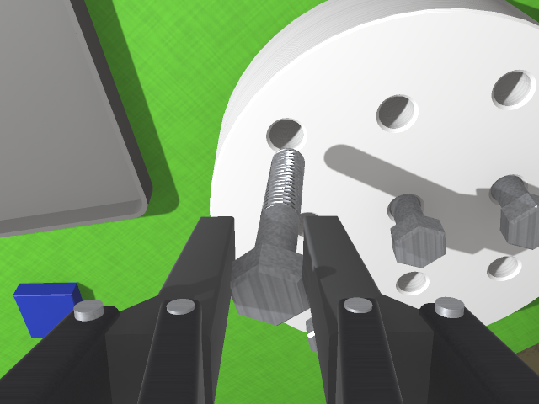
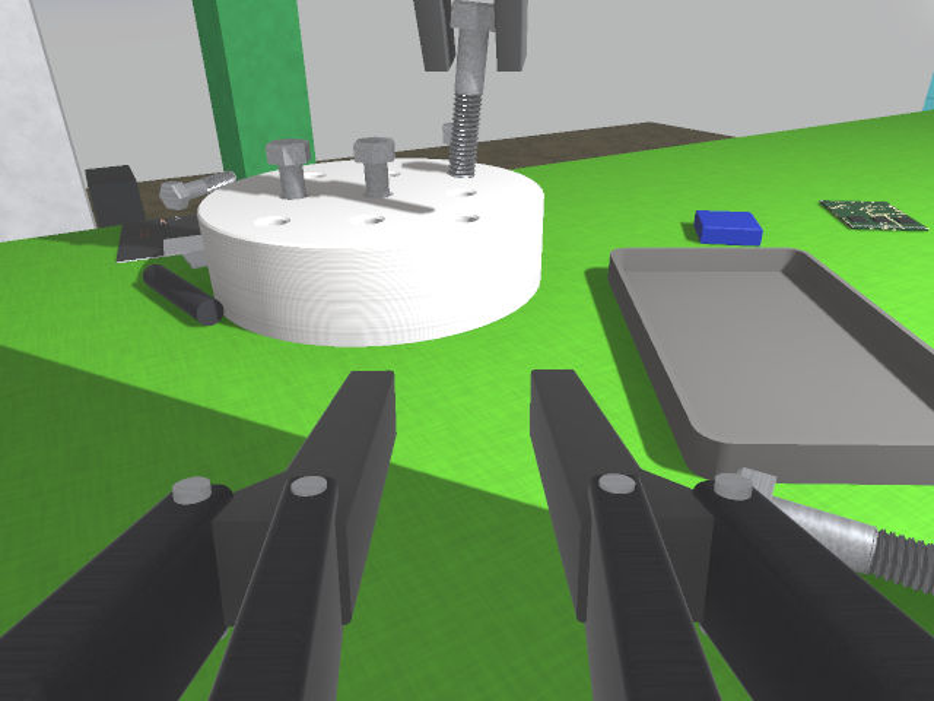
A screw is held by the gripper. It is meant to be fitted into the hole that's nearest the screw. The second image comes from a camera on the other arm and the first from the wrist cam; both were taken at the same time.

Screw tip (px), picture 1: (288, 162)
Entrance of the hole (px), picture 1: (286, 136)
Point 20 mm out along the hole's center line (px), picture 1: (288, 163)
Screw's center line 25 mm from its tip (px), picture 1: (282, 203)
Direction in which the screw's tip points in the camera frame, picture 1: [0.10, -0.58, 0.81]
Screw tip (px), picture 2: (461, 175)
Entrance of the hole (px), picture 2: (461, 217)
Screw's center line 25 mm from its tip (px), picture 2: (466, 113)
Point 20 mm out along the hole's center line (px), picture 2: (461, 171)
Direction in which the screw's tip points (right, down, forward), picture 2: [-0.10, 0.87, 0.48]
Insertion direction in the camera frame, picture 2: [0.01, 0.89, 0.46]
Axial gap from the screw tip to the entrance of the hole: 19 mm
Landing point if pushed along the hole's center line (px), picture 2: (461, 217)
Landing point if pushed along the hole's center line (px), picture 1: (286, 136)
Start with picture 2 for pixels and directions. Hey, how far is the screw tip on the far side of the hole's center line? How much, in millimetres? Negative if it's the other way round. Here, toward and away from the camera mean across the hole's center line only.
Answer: 0
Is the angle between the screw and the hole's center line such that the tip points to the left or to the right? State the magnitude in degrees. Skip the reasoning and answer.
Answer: Left, 6°
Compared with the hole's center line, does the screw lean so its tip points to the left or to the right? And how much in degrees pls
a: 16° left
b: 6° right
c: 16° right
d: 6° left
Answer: d
